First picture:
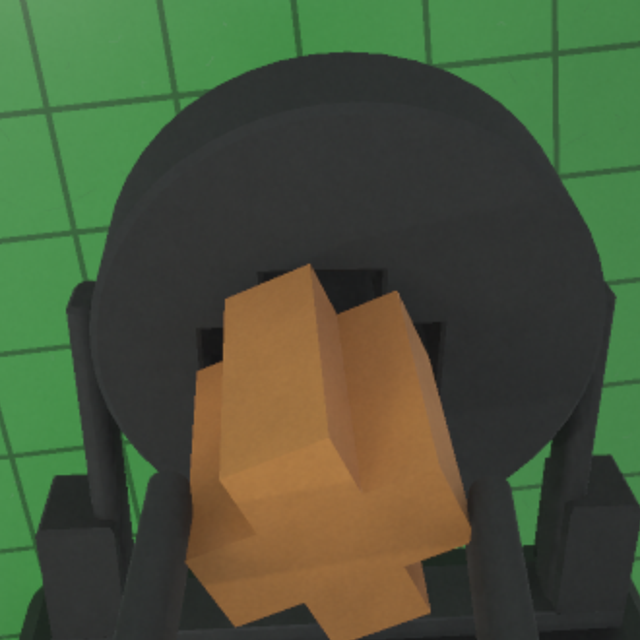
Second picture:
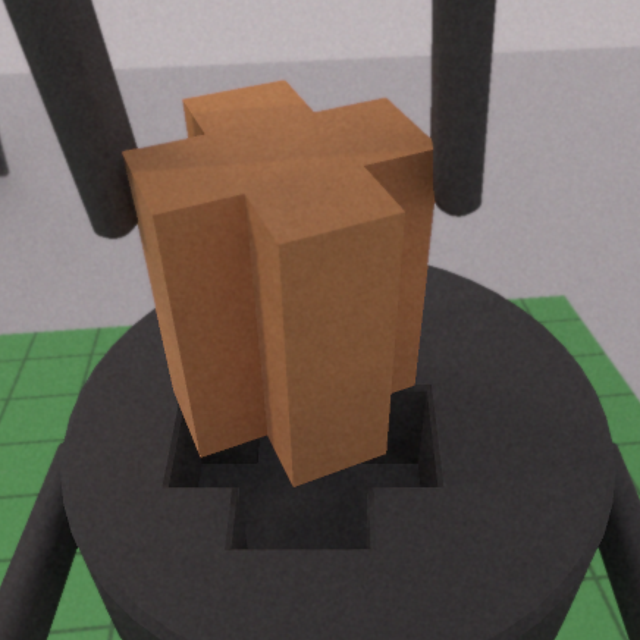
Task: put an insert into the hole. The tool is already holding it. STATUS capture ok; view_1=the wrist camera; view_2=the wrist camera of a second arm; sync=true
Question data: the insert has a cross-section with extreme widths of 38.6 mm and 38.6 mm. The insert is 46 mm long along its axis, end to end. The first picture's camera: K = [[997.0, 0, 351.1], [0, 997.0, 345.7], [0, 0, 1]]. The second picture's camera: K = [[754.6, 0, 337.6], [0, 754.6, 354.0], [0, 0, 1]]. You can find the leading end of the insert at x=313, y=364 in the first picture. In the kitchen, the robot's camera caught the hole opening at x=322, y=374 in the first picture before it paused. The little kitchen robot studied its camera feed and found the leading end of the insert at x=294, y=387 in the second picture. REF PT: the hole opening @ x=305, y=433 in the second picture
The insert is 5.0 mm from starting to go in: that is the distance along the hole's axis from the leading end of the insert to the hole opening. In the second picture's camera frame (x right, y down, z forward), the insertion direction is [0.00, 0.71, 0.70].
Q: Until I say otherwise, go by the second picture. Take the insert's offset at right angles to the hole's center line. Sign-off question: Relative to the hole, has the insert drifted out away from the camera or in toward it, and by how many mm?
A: Out away from the camera, 6.1 mm
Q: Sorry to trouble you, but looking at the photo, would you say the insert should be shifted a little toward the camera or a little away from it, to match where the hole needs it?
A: toward
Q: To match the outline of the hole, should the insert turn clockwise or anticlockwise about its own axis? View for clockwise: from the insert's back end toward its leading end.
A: clockwise
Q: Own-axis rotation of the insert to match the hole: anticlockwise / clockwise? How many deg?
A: clockwise, 24°
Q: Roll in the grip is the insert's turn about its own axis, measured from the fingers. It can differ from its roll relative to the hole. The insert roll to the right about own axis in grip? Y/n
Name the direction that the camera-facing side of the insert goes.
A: yes
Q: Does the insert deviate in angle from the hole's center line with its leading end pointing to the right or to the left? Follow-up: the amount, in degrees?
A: 0°
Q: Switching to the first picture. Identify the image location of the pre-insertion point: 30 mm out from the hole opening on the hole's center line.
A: x=333, y=484
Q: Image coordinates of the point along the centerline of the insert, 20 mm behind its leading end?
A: x=320, y=435
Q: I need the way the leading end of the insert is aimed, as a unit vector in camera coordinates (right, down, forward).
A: [-0.09, -0.56, 0.82]
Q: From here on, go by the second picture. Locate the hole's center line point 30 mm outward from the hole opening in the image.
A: x=298, y=300
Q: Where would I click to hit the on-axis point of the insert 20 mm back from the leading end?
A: x=289, y=299
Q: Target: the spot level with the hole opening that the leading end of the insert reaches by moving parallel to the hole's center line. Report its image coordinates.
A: x=295, y=406
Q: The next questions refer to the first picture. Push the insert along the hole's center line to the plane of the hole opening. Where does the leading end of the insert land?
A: x=312, y=348
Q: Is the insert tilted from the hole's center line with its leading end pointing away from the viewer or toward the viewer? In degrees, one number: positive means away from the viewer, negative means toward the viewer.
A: 0
